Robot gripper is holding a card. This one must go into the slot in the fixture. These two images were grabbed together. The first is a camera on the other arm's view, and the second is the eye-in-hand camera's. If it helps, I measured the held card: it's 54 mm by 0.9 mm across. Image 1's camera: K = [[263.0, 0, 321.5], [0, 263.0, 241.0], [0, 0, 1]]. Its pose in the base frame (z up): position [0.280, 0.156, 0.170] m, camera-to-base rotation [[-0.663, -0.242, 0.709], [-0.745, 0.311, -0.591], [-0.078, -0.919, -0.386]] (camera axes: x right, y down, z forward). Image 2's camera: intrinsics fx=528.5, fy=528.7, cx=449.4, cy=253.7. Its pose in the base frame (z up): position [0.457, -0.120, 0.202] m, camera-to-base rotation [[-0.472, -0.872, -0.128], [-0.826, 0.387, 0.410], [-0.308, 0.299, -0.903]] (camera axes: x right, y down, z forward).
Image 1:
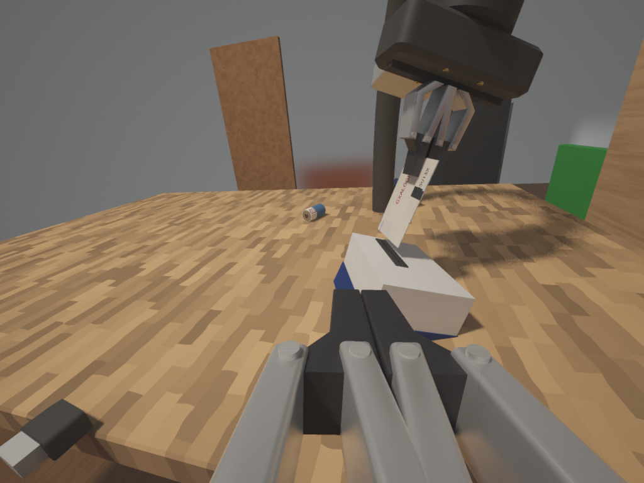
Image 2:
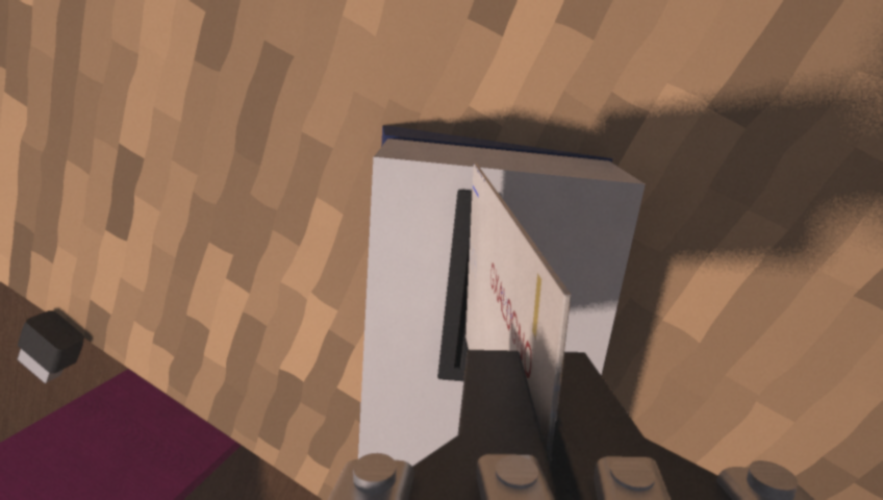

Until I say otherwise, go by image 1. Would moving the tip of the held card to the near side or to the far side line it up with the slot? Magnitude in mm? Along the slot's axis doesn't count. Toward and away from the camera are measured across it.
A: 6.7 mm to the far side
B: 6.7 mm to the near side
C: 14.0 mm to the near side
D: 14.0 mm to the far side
C
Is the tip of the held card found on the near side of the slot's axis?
No
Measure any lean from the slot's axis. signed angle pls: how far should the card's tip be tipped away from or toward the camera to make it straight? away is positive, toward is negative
+2.4°
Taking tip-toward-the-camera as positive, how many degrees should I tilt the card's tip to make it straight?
-2.4 degrees
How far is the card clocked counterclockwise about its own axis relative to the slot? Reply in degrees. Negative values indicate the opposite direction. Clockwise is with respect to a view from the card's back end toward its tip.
4.2
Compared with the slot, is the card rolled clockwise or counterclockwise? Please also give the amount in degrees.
4.2 degrees counterclockwise
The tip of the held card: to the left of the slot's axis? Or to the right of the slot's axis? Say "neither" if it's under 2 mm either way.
Left
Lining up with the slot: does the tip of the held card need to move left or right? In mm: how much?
7.5 mm right
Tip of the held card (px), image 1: (387, 237)
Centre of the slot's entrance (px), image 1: (390, 250)
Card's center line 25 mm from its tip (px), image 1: (396, 216)
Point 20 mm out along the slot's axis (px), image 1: (396, 232)
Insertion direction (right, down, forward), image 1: [-0.23, 0.91, 0.35]
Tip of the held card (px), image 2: (471, 255)
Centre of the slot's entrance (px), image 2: (466, 293)
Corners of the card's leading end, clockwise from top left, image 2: (473, 167), (476, 167), (469, 332), (466, 333)
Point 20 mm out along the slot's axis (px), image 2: (468, 322)
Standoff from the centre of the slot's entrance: 8.2 mm
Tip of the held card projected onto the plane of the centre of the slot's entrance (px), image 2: (470, 245)
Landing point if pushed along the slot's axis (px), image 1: (384, 244)
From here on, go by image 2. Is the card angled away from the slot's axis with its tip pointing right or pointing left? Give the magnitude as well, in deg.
5.0 degrees left
